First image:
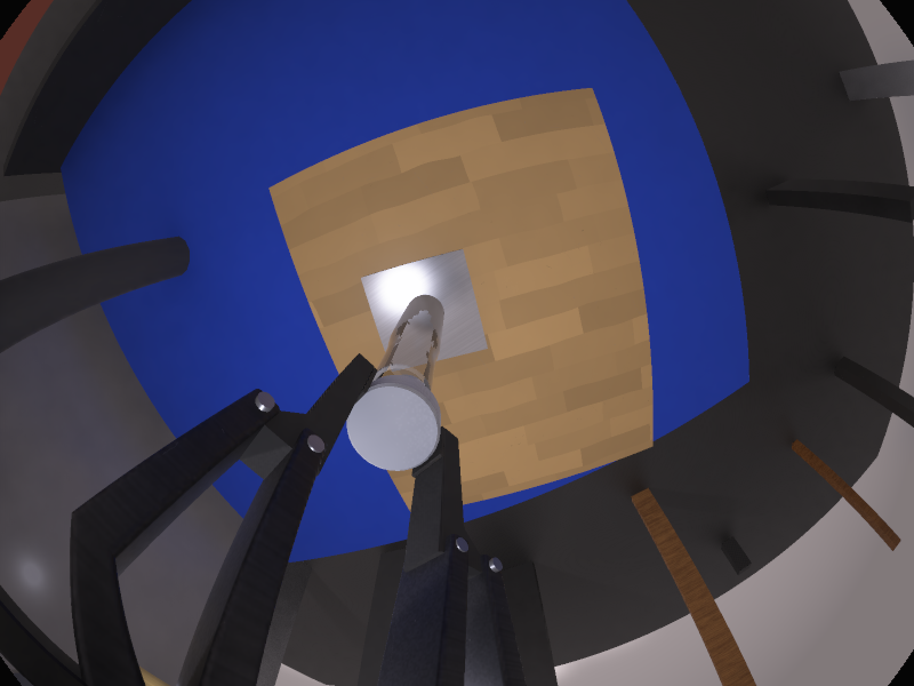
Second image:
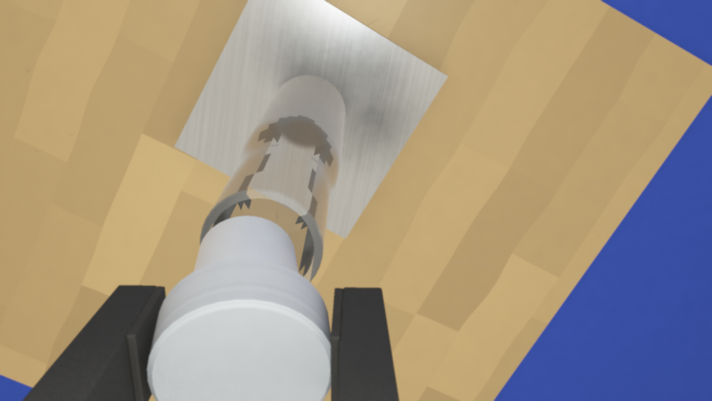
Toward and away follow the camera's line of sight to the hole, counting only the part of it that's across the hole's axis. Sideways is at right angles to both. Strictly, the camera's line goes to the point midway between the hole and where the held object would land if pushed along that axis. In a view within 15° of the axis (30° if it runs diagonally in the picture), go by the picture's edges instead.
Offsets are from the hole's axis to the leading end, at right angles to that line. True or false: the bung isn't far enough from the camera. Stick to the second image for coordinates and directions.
False
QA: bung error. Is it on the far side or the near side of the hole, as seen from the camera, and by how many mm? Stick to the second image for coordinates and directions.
Far side, 2.3 mm
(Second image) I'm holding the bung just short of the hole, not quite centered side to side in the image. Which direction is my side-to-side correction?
Rightward.
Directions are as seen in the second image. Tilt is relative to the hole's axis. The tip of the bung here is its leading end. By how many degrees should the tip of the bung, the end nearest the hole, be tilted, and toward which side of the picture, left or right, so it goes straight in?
10° to the right
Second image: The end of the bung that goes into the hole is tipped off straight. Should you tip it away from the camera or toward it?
away
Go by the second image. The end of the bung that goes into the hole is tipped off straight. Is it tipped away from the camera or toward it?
toward
